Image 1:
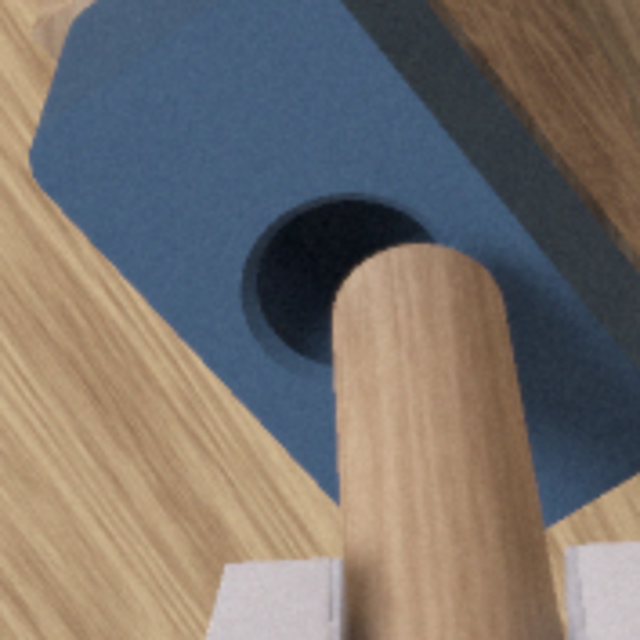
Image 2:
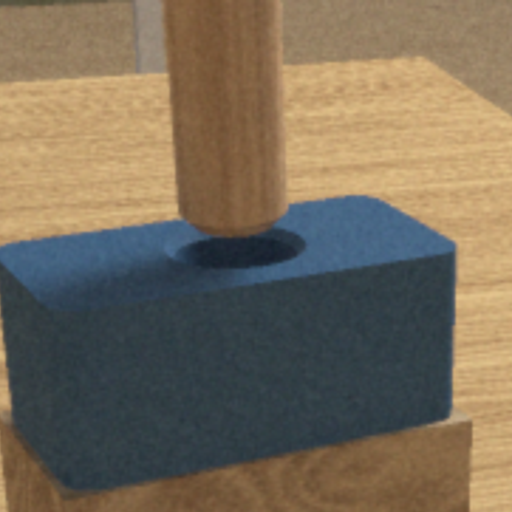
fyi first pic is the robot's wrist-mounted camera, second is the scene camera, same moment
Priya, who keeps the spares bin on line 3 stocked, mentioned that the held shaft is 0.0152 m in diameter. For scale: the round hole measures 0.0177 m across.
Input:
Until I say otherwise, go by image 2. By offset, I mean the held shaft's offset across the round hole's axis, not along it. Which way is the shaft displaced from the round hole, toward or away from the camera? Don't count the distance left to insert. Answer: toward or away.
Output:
toward
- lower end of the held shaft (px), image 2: [233, 223]
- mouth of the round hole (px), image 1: [353, 294]
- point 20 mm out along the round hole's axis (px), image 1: [351, 414]
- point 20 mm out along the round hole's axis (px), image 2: [230, 102]
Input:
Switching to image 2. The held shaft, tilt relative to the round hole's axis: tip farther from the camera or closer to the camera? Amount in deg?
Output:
farther, 2°
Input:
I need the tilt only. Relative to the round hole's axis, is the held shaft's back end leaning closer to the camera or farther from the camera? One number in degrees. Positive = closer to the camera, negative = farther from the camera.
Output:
+2
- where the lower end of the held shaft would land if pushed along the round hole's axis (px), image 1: [416, 280]
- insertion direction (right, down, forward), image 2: [0.00, 0.85, 0.53]
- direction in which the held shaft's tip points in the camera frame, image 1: [-0.06, -0.53, 0.85]
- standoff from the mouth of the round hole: 0.005 m
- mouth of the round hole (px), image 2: [235, 245]
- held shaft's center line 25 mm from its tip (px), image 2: [223, 35]
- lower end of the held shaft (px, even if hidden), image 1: [417, 308]
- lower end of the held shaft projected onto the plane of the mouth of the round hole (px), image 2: [235, 258]
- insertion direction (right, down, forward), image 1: [-0.02, -0.52, 0.85]
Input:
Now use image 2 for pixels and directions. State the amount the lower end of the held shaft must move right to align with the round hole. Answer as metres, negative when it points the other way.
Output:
0.000
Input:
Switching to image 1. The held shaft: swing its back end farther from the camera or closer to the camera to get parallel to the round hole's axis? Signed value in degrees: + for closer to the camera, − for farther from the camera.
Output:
0
